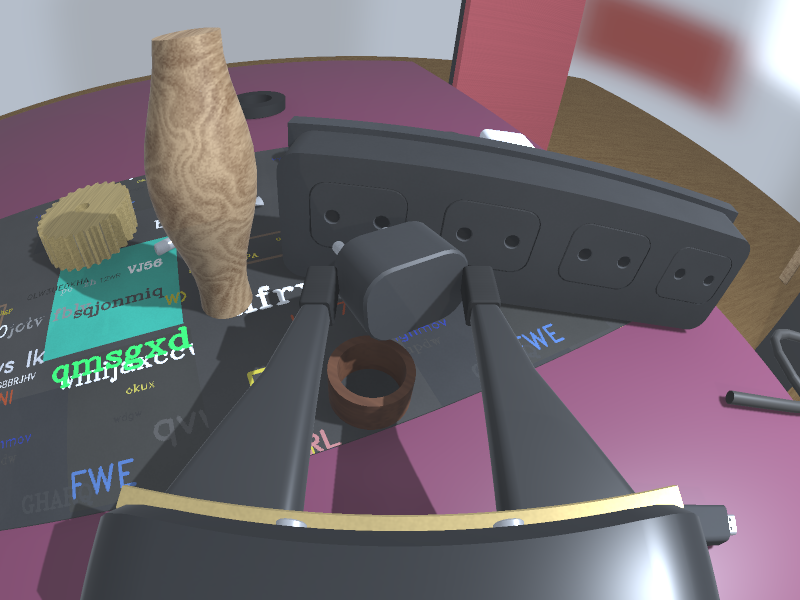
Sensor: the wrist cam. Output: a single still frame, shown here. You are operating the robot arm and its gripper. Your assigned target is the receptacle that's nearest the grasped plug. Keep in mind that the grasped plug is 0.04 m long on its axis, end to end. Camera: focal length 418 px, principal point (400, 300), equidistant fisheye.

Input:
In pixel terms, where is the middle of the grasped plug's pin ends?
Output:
(361, 238)
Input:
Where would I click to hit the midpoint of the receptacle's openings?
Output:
(356, 219)
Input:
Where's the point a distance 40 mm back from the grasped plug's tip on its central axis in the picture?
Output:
(419, 296)
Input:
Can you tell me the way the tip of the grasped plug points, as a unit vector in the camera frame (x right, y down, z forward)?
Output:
[-0.50, -0.54, 0.68]
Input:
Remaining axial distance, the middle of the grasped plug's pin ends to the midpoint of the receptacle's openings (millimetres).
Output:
8.2 mm
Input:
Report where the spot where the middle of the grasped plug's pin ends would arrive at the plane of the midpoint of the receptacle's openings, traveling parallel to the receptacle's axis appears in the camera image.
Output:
(364, 226)
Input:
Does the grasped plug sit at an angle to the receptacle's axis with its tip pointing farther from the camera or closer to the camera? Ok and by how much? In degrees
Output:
farther, 16°
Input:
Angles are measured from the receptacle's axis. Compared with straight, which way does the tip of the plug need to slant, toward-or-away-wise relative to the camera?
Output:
Toward the camera
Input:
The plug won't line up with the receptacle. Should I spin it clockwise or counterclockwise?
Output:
Spin it 6° clockwise.
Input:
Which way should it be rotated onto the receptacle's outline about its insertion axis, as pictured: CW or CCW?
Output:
CW
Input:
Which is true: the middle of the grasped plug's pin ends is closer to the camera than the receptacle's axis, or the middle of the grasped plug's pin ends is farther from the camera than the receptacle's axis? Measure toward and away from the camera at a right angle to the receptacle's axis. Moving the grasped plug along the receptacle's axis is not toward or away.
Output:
farther
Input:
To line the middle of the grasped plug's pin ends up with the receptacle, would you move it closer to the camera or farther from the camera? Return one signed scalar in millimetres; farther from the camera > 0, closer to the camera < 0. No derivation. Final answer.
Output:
-1.9
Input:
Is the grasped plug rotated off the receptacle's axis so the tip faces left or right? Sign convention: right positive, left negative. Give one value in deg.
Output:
-31
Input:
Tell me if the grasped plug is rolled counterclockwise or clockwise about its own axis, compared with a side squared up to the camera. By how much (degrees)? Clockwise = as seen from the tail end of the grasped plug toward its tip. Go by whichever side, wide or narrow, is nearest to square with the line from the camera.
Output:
clockwise, 34°
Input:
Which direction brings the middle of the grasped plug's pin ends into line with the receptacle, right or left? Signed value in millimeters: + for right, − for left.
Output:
-3.6
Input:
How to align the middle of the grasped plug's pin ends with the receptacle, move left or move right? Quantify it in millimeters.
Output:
left, 3.6 mm
